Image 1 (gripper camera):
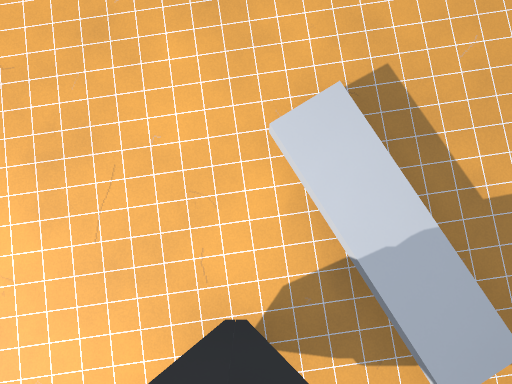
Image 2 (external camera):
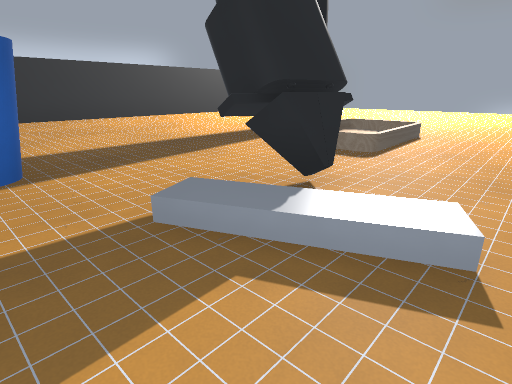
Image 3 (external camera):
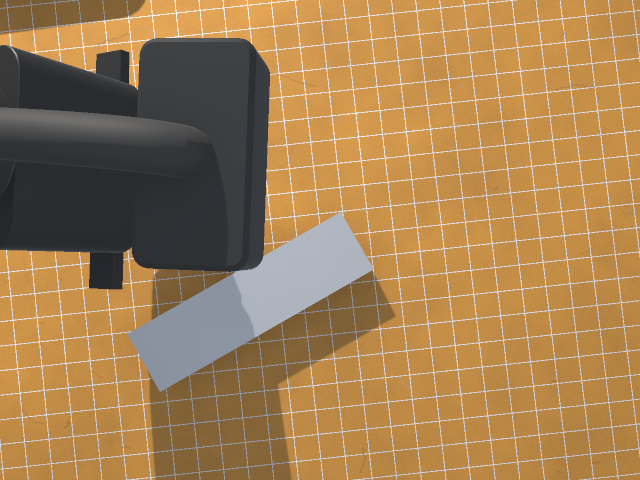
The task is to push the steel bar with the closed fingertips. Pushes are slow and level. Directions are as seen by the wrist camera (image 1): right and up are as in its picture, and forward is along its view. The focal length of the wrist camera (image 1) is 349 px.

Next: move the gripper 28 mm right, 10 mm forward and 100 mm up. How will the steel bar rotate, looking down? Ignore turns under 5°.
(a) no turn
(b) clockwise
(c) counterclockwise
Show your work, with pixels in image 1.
The push goes from (236, 336) to (307, 81).
In image 1, it goes mostly up.
The center of mass is at (386, 233).
The push's line passes left of the center of mass.
Pushing up, left of the center of mass, turns it clockwise.
Answer: b
